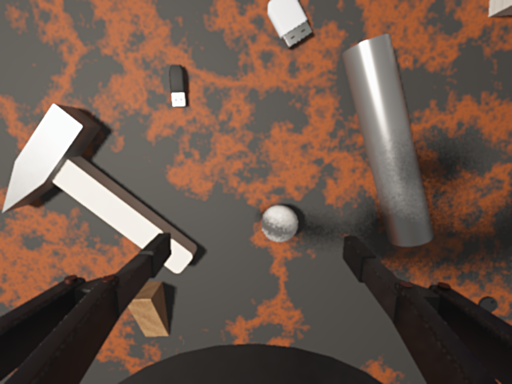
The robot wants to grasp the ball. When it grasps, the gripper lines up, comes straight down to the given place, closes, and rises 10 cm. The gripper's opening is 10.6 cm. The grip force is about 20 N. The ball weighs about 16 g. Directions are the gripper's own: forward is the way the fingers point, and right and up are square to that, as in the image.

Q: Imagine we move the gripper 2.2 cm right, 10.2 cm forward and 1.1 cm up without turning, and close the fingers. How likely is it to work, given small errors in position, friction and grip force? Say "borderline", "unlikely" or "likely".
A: unlikely

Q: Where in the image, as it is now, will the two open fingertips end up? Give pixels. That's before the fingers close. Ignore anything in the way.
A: [225, 194] and [334, 196]

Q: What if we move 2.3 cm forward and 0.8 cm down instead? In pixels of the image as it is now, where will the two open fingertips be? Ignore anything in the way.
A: [181, 242] and [332, 244]

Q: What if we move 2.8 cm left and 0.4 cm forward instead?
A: [129, 241] and [296, 244]
